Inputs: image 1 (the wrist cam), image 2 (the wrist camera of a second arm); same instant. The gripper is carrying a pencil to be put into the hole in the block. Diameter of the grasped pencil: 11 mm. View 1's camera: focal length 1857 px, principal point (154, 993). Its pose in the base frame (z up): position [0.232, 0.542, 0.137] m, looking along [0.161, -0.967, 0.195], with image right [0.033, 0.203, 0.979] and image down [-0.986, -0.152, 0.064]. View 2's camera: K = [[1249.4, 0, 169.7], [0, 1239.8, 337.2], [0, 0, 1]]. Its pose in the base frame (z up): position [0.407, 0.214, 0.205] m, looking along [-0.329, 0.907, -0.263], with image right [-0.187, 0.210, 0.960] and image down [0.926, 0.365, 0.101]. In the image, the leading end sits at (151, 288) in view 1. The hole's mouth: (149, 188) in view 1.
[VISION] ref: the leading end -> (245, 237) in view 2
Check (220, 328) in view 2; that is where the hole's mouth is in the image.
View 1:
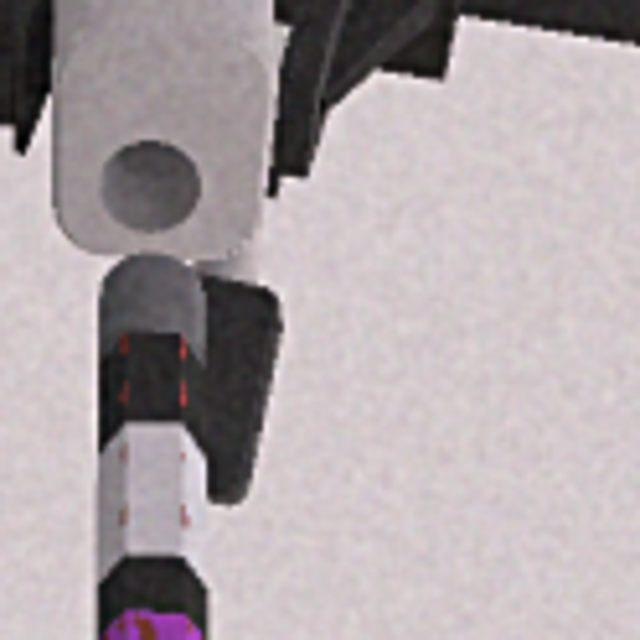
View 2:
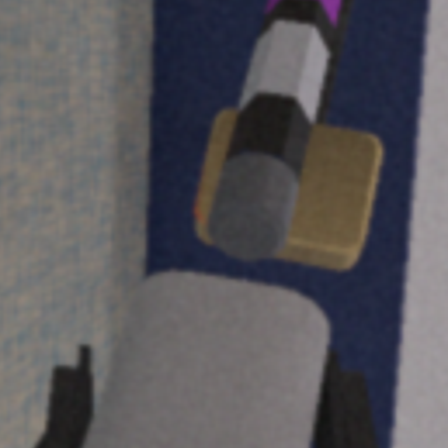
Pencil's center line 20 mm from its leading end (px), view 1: (151, 429)
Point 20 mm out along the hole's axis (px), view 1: (150, 308)
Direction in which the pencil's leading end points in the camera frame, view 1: [0.00, -0.89, 0.46]
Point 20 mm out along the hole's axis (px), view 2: (248, 221)
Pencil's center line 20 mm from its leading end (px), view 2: (270, 137)
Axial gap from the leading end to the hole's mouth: 17.5 mm
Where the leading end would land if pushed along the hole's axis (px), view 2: (220, 331)
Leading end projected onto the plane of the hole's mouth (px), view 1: (150, 183)
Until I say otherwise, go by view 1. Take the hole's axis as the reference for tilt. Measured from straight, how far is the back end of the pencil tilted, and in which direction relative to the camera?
4°, away from the camera
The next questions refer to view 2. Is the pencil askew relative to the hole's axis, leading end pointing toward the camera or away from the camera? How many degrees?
Away, 4°
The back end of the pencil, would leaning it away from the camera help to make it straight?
Yes
